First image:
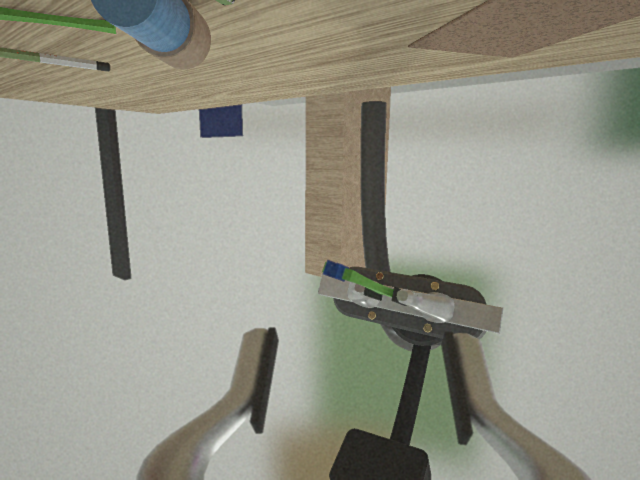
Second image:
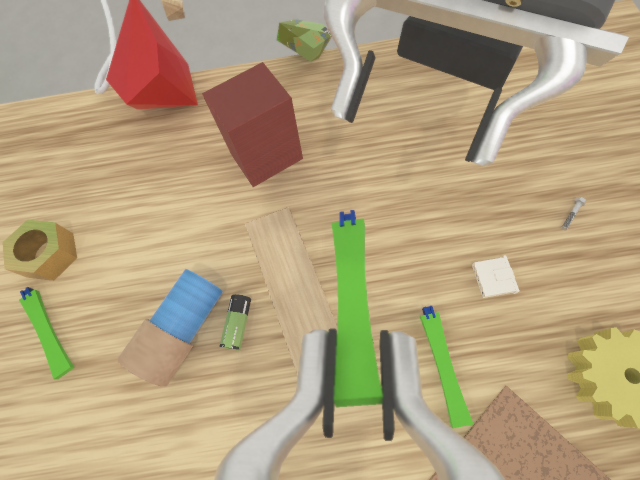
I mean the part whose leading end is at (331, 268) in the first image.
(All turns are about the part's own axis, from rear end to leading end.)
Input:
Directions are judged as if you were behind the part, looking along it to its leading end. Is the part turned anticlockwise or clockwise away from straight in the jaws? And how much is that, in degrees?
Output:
anticlockwise, 7.4 degrees
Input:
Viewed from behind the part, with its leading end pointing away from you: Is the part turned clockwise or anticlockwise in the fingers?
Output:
anticlockwise
